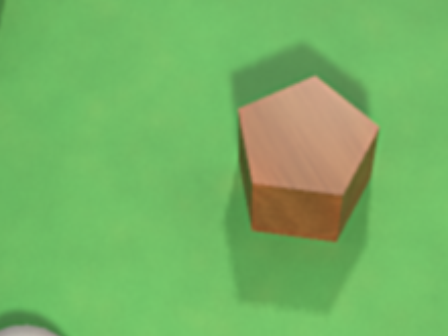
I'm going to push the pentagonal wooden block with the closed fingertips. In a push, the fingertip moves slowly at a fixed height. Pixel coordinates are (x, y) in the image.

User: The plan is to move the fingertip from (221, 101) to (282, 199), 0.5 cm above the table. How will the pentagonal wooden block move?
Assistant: It slides, and turns counterclockwise by about 35° (seen from above).

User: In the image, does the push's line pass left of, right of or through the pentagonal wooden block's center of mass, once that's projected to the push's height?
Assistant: Left of it

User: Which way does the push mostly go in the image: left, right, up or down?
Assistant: down
